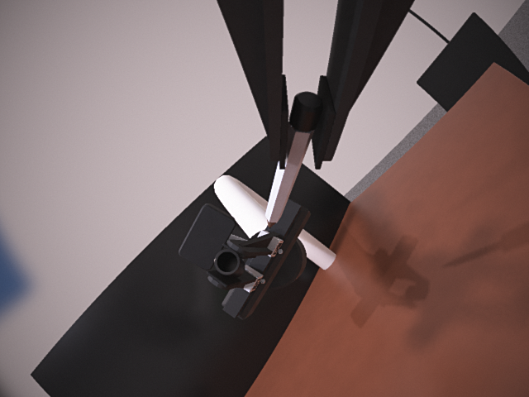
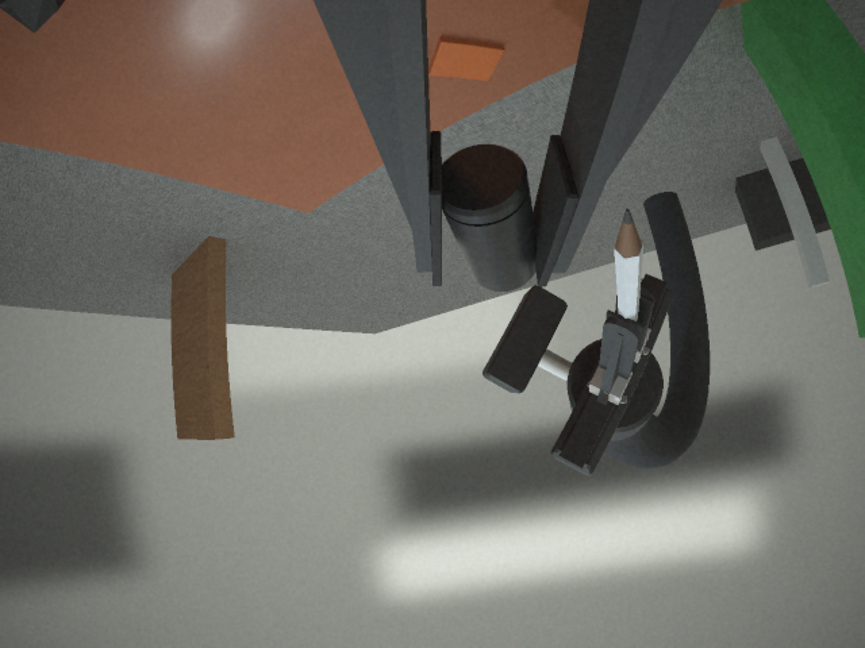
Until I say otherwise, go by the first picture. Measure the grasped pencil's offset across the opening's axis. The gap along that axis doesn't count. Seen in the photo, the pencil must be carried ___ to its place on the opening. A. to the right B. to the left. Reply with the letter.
B
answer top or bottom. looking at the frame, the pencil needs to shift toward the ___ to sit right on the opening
bottom
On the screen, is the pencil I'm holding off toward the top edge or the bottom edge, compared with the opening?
top
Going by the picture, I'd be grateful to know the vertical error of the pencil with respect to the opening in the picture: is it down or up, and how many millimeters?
Up, 22 mm
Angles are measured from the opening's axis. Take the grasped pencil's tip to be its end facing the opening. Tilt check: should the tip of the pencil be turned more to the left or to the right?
right
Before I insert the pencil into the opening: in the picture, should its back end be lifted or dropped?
Dropped
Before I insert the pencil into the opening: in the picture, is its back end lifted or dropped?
Lifted
